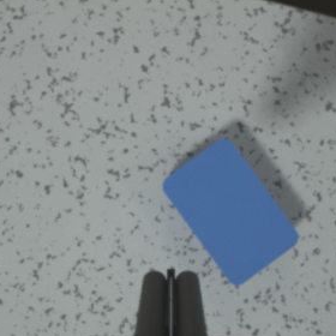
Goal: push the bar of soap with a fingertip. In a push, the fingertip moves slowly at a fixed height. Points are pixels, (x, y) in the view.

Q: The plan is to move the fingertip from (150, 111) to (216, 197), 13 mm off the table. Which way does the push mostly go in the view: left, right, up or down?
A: down

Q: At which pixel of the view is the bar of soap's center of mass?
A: (227, 210)

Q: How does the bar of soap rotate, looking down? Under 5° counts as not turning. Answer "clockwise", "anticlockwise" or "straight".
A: straight
